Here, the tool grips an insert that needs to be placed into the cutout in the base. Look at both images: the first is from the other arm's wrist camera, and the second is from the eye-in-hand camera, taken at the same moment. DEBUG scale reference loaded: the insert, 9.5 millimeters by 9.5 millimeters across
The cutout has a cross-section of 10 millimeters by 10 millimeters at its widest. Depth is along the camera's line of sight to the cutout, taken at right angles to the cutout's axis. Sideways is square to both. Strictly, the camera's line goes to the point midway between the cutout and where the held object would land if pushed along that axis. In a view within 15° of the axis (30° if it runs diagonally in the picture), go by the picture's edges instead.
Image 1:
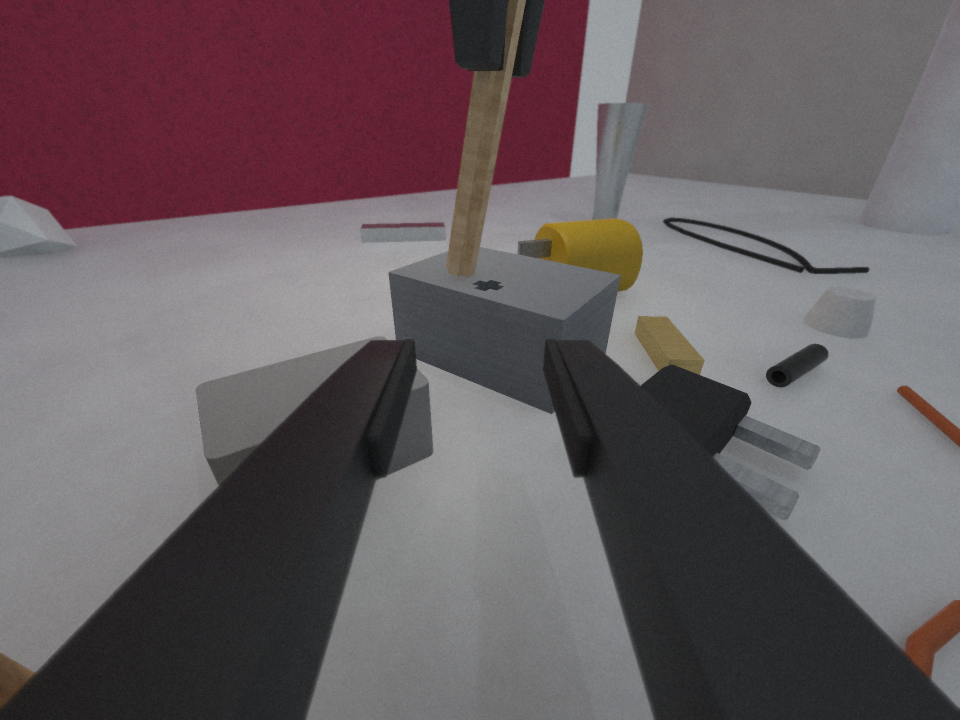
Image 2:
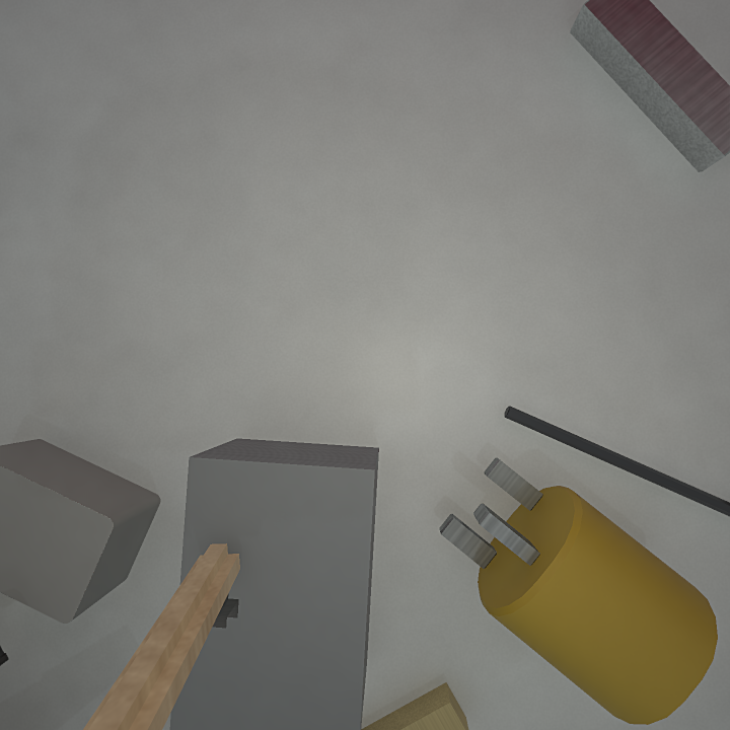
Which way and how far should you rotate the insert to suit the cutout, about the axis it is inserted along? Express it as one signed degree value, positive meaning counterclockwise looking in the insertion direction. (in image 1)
-5°
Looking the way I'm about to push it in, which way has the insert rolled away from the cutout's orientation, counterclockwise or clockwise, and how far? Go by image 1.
Counterclockwise, 5°.
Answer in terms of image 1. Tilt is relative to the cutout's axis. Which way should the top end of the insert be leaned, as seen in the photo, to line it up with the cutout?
Left
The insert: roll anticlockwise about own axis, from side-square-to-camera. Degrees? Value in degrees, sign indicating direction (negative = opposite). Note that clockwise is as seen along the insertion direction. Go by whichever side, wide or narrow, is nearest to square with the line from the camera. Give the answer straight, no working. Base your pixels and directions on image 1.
-30
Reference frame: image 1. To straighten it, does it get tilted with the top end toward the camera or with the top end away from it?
Top away
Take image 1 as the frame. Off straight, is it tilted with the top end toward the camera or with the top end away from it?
Top toward
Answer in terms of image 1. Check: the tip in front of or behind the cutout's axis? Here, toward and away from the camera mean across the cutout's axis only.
Behind
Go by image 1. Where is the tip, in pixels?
(460, 271)
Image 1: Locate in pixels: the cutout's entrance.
(488, 285)
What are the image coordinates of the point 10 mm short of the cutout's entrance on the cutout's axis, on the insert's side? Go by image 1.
(488, 255)
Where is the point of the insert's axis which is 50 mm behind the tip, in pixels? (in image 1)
(487, 104)
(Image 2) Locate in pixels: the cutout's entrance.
(218, 607)
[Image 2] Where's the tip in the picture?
(220, 561)
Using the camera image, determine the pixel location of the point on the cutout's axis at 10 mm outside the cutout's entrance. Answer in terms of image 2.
(200, 631)
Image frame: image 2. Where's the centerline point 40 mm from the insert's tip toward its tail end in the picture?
(128, 721)
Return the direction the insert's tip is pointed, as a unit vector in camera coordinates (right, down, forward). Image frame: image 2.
[-0.01, -0.13, 0.99]
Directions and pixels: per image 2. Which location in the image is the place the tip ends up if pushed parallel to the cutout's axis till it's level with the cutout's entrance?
(224, 558)
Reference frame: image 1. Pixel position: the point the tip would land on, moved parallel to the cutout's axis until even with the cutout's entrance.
(460, 277)
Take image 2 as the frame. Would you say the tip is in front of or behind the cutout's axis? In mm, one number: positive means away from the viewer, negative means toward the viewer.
-10
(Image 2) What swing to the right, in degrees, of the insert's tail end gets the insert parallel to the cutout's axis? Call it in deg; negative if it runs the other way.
-9
